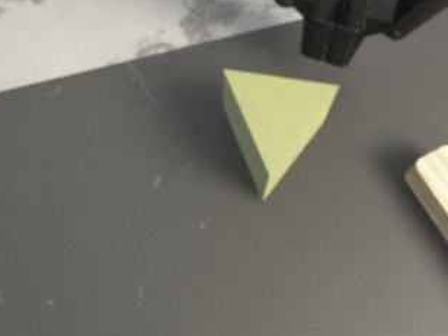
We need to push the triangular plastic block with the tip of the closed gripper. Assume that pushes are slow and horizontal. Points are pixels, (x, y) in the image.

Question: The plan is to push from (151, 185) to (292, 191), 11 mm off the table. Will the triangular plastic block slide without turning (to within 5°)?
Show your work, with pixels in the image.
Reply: In the image, it goes mostly right.
The center of mass is at (273, 126). Projected to the push's height, it's at (271, 133).
The push's line passes below the center of mass.
Pushing right, below the center of mass, turns it counterclockwise.
Answer: No.
